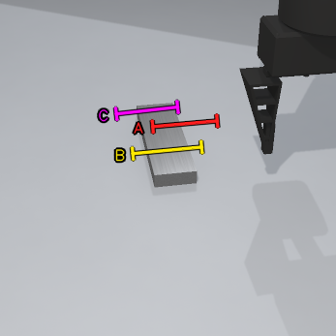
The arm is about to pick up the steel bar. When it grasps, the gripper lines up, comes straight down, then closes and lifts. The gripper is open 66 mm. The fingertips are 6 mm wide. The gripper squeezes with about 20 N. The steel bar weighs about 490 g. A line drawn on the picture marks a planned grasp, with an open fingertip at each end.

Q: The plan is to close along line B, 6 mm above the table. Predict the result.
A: It's held firmly, and lifts cleanly.
